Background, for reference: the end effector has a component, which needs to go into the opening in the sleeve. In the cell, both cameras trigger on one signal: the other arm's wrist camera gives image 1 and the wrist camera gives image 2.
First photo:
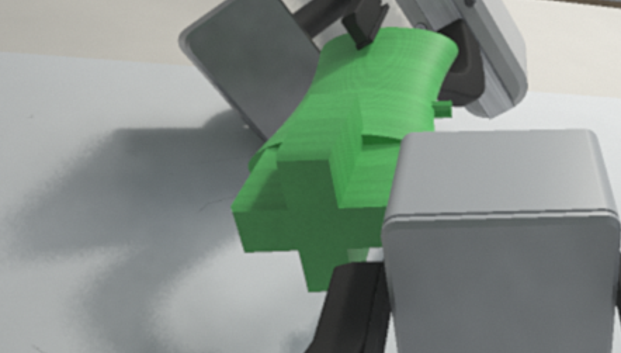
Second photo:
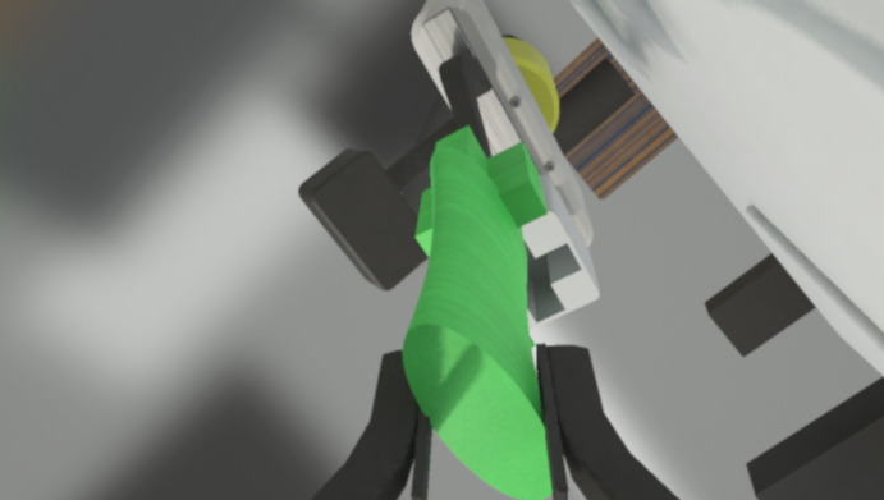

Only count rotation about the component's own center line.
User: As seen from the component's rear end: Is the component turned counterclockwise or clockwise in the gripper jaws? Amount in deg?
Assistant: counterclockwise, 27 degrees
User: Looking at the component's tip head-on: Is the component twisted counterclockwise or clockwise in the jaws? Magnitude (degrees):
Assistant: clockwise, 27 degrees
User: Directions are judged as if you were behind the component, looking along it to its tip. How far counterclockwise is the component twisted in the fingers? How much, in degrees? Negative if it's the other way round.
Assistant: 27
